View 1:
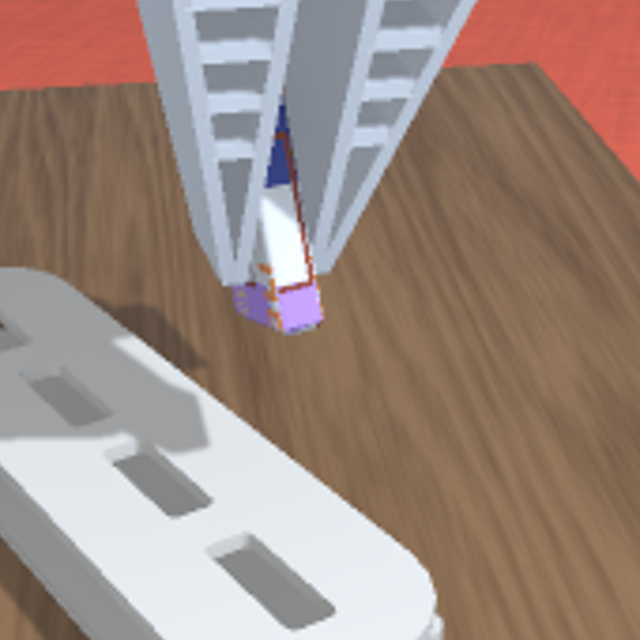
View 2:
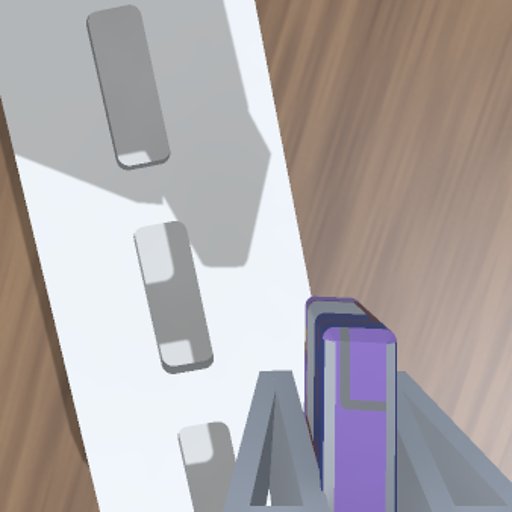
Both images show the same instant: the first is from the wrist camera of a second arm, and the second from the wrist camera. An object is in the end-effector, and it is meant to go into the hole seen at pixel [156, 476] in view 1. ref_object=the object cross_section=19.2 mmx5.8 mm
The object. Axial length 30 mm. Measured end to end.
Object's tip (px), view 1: (279, 322)
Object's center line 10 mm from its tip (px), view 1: (265, 244)
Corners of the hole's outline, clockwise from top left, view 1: (98, 451), (143, 437), (217, 503), (171, 520)
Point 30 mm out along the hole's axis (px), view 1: (140, 266)
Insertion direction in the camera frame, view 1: [0.02, 0.84, 0.54]
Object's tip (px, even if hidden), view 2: (331, 387)
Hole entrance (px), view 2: (174, 298)
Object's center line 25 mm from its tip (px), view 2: (354, 441)
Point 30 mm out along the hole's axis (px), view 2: (168, 416)
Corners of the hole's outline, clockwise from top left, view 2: (131, 229), (184, 219), (215, 366), (163, 375)
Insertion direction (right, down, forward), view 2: [0.05, -0.18, 0.98]
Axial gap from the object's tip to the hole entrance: 19.9 mm
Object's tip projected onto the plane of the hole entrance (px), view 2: (309, 313)
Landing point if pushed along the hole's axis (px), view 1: (282, 456)
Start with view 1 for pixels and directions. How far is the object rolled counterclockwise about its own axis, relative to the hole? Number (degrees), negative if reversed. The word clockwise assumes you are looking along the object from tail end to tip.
-12
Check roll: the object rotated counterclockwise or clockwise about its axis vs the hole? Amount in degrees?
Clockwise, 12°
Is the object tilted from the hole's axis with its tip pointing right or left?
Right
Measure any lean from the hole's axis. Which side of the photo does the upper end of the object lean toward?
The left.
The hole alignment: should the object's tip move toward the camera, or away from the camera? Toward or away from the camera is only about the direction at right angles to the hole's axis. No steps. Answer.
Toward
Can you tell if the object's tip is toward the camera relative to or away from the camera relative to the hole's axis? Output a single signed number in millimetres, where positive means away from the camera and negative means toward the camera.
3.6
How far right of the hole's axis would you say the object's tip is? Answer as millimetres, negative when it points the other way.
16.9
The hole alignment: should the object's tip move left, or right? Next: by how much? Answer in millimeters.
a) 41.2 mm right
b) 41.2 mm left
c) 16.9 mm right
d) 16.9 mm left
d
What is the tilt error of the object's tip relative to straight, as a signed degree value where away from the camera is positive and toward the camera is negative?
-15°
